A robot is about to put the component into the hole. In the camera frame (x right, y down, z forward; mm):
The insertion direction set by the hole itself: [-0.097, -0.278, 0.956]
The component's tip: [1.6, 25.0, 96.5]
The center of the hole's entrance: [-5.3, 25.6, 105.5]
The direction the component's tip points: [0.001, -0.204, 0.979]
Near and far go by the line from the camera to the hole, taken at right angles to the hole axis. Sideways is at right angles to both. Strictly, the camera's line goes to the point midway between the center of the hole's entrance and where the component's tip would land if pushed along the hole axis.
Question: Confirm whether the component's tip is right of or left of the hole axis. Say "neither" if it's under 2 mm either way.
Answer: right
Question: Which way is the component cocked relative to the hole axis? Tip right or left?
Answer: right
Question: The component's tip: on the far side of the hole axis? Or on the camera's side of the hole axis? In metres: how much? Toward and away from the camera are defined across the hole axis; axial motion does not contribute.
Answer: camera's side, 0.0023 m
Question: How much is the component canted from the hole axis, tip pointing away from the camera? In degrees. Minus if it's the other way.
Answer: 5
